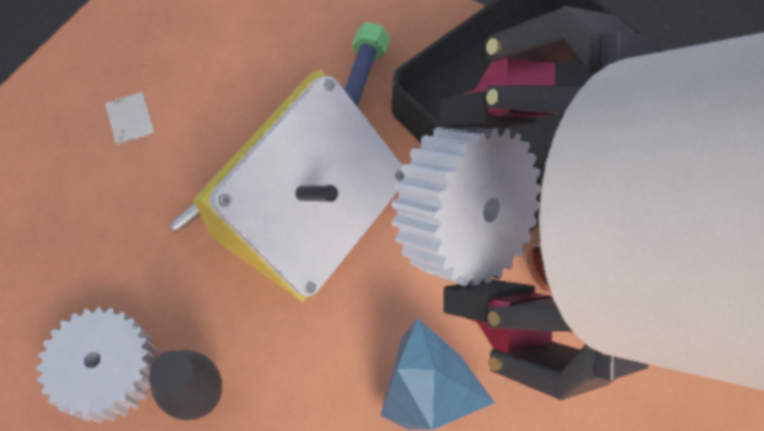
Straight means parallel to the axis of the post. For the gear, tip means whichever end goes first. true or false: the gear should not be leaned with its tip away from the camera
false
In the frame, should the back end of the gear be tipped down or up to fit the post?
up
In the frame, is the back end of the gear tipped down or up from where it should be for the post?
down
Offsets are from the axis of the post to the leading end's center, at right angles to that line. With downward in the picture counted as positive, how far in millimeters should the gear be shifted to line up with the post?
-2 mm
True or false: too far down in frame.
True
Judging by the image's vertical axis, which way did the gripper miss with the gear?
Down
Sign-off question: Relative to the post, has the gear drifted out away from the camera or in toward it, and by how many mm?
In toward the camera, 2 mm
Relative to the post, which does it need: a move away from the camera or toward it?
away
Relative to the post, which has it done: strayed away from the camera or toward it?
toward
